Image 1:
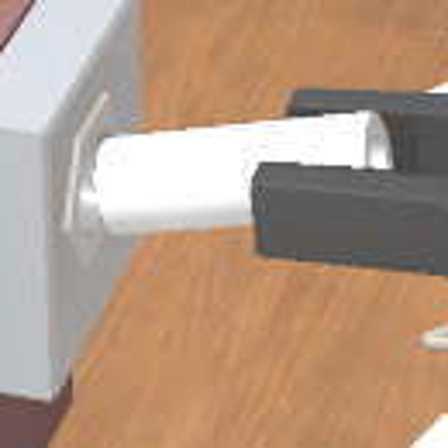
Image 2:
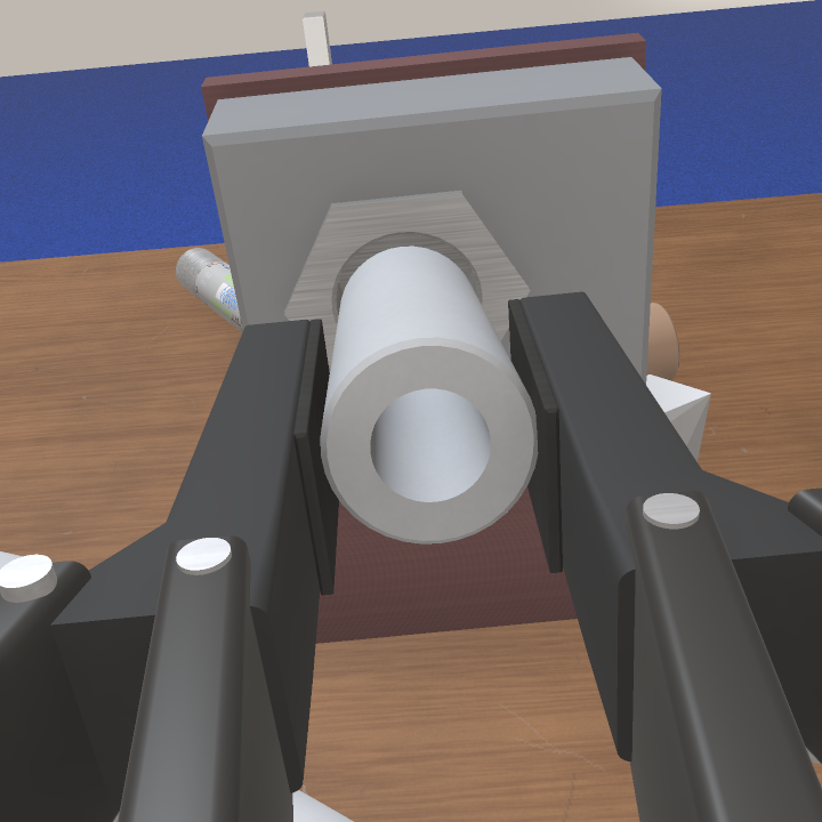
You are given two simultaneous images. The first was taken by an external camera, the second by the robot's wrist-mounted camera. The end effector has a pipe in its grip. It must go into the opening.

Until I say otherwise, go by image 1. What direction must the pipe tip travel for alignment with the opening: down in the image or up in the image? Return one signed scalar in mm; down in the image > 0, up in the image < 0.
-0.2
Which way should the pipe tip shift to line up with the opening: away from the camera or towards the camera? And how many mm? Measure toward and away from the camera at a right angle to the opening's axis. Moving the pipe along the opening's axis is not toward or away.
towards, 0.2 mm
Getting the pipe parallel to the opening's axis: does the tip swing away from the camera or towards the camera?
towards
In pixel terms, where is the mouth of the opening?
(96, 183)
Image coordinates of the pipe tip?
(114, 186)
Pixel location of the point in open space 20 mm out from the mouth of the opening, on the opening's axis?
(170, 194)
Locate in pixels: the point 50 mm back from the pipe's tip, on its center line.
(297, 169)
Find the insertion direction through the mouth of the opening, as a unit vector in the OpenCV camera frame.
[-0.93, -0.15, 0.33]
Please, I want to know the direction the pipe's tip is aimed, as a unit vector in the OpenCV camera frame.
[-0.89, 0.09, 0.44]
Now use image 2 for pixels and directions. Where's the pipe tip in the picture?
(408, 315)
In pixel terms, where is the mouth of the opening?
(407, 302)
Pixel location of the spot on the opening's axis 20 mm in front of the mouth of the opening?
(411, 355)
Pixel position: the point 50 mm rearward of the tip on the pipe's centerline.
(421, 393)
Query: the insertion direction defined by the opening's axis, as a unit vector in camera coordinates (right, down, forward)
[-0.04, -0.55, 0.83]
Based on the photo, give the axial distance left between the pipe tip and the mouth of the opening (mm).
4.8 mm
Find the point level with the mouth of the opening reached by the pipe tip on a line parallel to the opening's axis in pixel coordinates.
(407, 303)
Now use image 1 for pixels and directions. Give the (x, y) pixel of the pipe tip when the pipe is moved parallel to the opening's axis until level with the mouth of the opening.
(96, 183)
